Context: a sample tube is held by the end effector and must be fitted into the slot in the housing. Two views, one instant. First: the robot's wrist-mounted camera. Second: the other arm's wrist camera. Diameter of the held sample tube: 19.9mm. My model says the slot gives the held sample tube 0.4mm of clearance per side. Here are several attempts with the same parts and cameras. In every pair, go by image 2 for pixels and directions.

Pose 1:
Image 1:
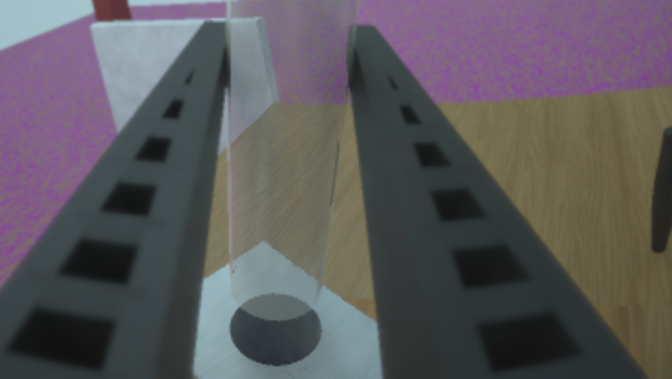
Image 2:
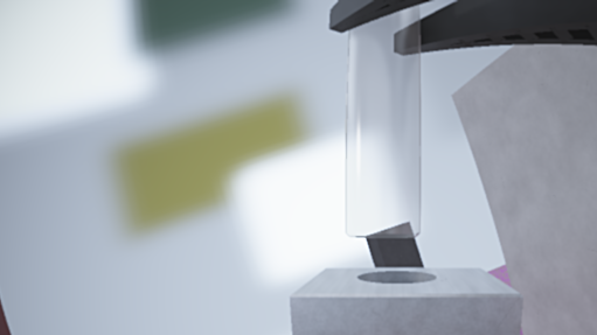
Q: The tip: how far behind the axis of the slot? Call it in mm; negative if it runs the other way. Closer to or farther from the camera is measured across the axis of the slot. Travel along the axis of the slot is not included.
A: 3
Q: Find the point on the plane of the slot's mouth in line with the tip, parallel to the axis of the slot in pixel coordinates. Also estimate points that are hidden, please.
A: x=383, y=274

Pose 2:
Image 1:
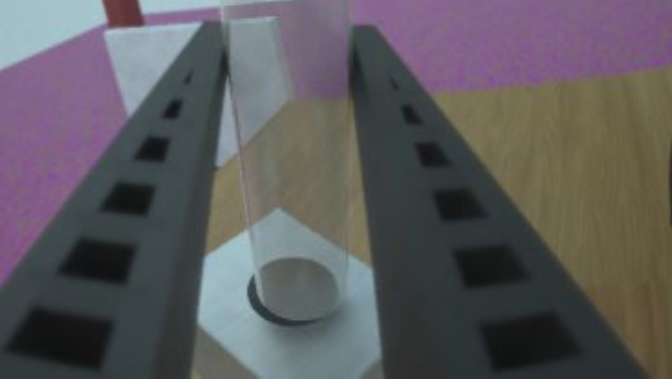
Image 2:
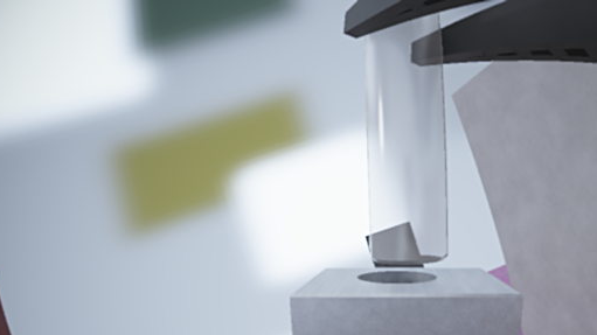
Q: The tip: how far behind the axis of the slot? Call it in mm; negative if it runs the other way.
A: 0
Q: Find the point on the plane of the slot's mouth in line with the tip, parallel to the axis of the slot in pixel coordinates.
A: x=409, y=276

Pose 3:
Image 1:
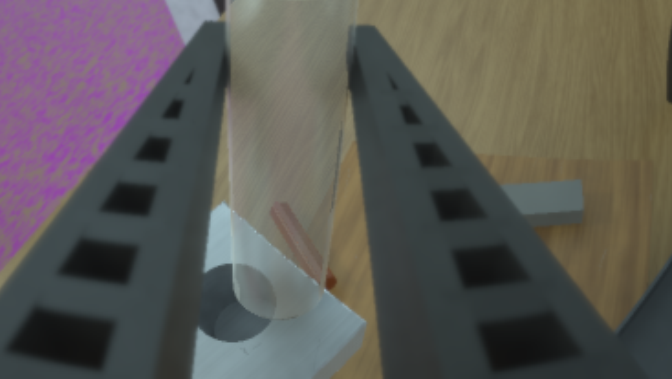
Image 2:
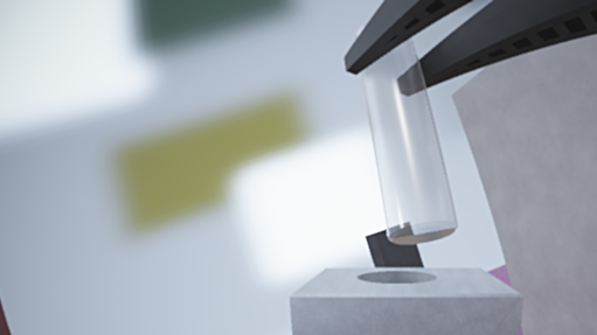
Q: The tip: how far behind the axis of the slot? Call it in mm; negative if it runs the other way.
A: 9
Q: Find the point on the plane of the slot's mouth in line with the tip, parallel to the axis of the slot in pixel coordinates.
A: x=423, y=271

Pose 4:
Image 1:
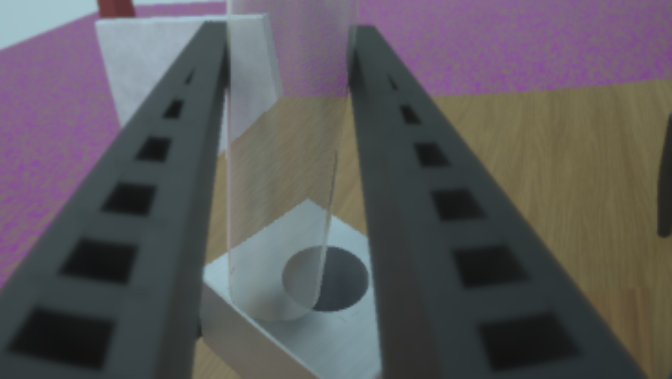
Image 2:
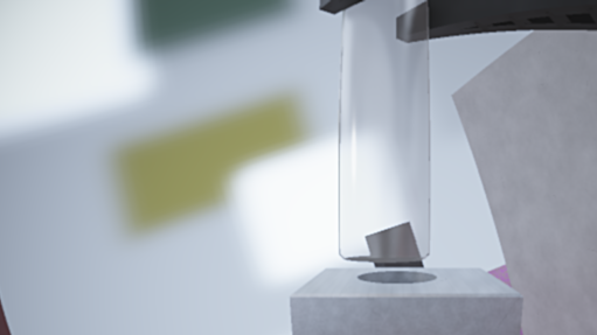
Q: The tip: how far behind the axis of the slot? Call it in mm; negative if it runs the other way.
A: -14
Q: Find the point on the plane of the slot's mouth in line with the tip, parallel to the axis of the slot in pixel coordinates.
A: x=384, y=287

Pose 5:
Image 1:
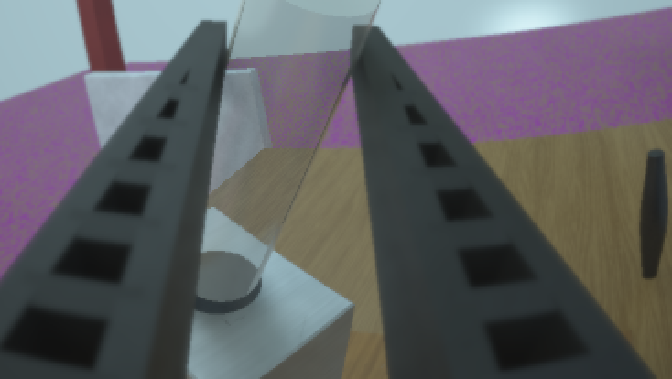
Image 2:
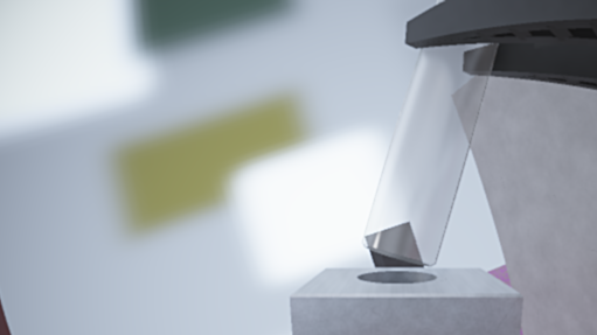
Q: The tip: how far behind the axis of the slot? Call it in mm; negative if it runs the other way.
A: 0
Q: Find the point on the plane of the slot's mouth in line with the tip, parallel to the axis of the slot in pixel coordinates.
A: x=397, y=276
